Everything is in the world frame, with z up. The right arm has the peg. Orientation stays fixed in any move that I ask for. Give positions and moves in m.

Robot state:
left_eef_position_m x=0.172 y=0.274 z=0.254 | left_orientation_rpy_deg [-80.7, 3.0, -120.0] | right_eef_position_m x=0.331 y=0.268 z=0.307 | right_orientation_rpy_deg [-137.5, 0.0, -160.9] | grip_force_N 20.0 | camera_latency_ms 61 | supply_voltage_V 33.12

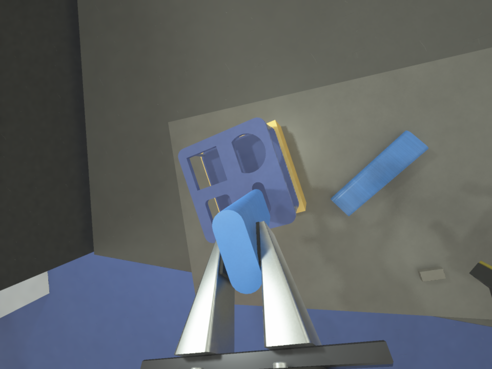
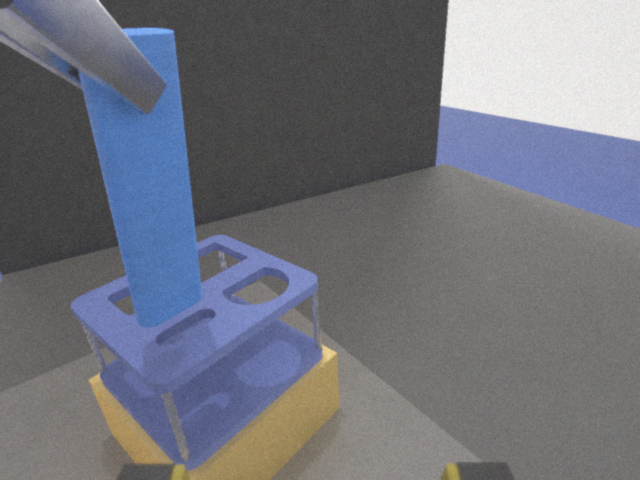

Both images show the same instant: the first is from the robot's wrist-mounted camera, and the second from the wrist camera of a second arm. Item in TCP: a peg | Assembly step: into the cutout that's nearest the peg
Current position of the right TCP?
x=0.331 y=0.268 z=0.307
